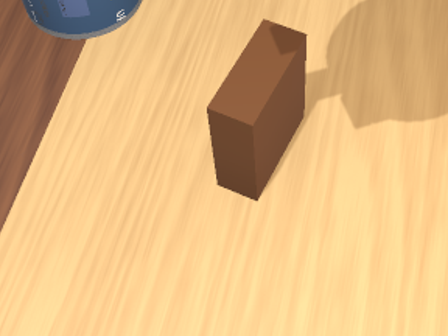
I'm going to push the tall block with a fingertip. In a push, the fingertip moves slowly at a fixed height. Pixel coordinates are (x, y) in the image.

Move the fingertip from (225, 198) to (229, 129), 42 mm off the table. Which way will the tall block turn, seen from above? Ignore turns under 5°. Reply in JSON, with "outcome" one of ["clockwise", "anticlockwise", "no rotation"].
{"outcome": "clockwise"}
